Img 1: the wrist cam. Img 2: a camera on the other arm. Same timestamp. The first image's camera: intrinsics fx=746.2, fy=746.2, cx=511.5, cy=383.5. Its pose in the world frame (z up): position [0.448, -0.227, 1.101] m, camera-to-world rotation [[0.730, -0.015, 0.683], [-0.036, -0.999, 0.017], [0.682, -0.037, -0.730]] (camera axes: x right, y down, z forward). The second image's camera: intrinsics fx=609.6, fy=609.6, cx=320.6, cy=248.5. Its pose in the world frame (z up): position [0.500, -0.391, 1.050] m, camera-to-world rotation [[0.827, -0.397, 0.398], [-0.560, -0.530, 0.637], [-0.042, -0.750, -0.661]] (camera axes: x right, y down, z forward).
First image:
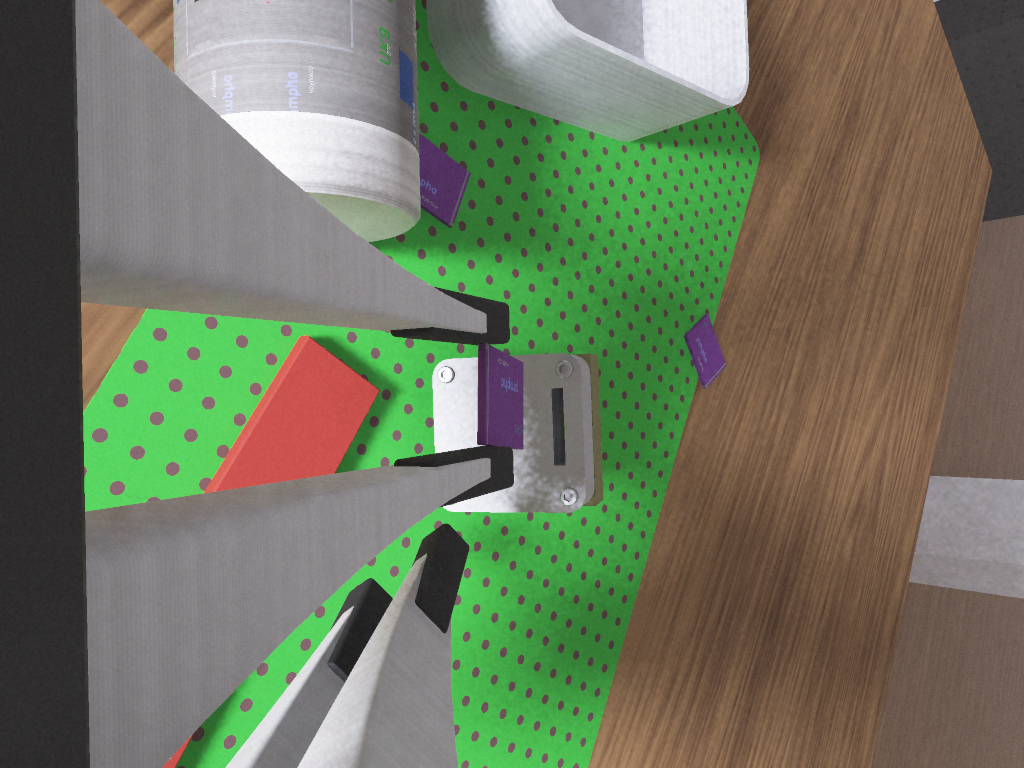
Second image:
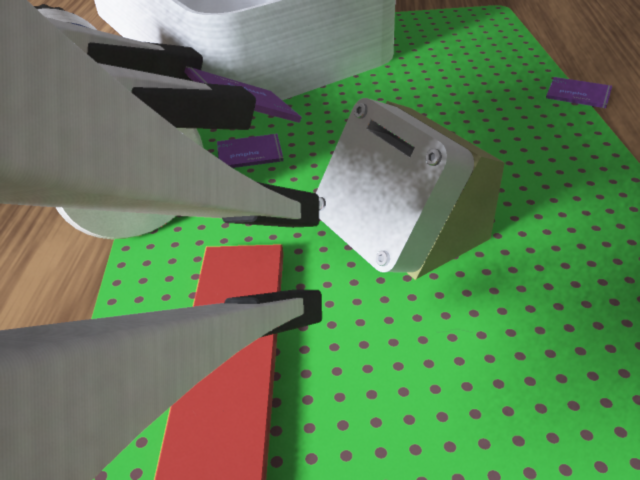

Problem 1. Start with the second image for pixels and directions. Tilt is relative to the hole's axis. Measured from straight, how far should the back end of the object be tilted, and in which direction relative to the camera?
6°, toward the camera
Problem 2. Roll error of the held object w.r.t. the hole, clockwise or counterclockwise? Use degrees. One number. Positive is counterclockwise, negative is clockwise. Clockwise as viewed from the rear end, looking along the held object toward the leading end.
-1
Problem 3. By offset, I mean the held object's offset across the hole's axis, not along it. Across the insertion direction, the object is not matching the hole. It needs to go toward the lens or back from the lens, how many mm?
Toward the lens, 7.8 mm.
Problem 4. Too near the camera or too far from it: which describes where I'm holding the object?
Too far from it.
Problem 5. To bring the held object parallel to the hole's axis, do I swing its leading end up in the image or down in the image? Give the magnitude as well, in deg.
1° up
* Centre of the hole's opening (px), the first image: (558, 426)
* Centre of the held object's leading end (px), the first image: (519, 405)
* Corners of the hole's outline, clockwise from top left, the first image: (551, 388), (562, 387), (565, 465), (554, 465)
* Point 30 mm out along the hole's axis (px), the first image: (535, 431)
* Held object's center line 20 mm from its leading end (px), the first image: (497, 398)
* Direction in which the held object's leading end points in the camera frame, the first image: [0.29, 0.12, 0.95]
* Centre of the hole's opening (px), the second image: (389, 137)
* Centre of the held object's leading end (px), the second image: (285, 106)
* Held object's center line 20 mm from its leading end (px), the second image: (232, 91)
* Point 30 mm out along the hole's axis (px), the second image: (332, 123)
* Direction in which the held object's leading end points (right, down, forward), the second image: [0.80, 0.09, 0.60]
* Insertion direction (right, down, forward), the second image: [0.73, 0.04, 0.68]
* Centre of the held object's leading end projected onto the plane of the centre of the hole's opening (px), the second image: (376, 129)
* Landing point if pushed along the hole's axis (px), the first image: (556, 402)
